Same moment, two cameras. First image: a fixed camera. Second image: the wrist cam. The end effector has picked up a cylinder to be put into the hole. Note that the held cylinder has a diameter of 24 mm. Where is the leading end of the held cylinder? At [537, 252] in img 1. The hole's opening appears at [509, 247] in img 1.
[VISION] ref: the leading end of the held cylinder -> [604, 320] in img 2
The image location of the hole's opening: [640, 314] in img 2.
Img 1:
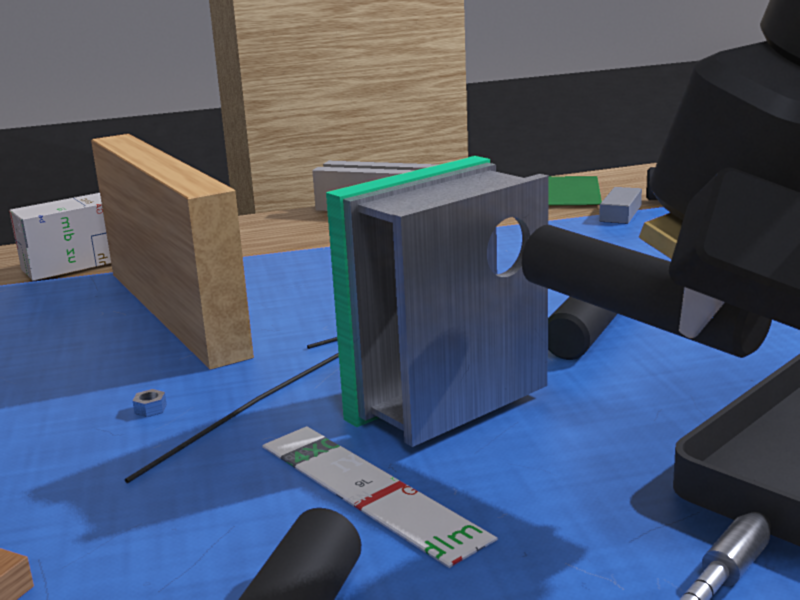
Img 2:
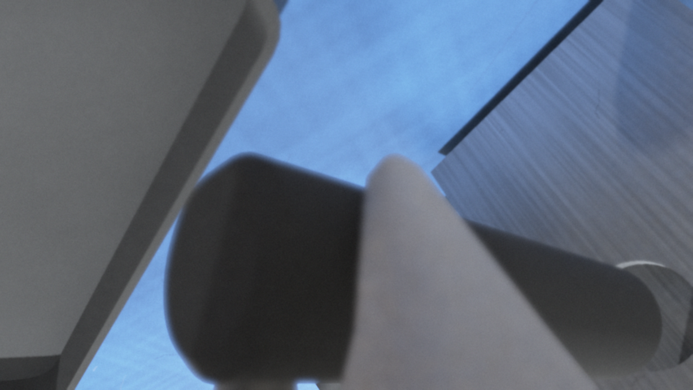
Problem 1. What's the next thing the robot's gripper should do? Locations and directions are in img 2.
Tilt the cylinder's back end 4.6° towards the camera, pivoting on its tip. Move the cylinder 2.5 mm up in the image and 3.8 mm towards the camera. Then push it straight in.
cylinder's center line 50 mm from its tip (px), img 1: [644, 288]
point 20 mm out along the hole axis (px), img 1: [545, 258]
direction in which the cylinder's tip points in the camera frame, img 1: [-0.67, -0.29, 0.68]
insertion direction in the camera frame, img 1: [-0.63, -0.25, 0.74]
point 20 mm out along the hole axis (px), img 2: [610, 309]
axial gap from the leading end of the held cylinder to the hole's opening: 11.6 mm
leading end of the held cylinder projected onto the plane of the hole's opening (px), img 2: [621, 323]
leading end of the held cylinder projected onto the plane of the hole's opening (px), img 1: [517, 246]

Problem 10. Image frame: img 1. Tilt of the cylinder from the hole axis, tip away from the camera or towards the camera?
towards
